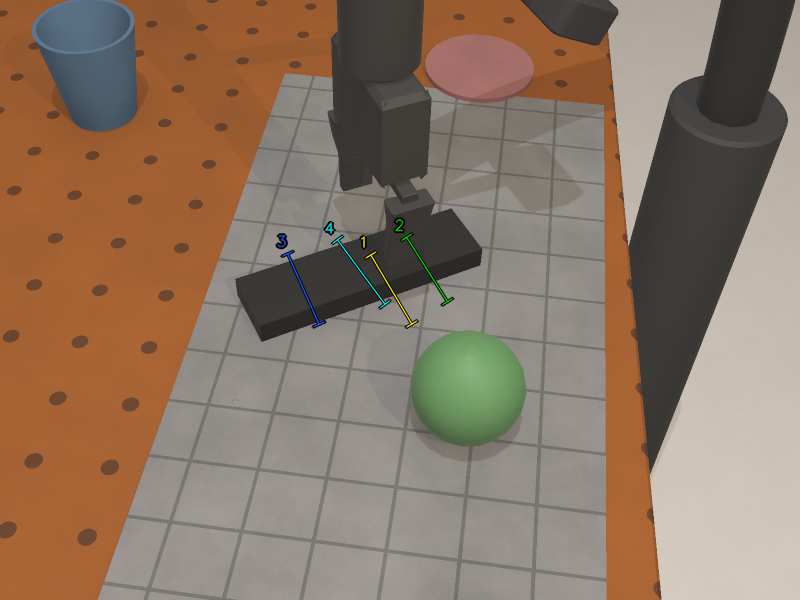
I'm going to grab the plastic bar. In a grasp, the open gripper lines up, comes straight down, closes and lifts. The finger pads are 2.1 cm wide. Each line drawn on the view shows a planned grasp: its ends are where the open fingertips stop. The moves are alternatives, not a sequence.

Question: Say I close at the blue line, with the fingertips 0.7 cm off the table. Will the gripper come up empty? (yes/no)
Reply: no

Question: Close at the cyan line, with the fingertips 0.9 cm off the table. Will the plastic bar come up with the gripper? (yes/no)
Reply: yes
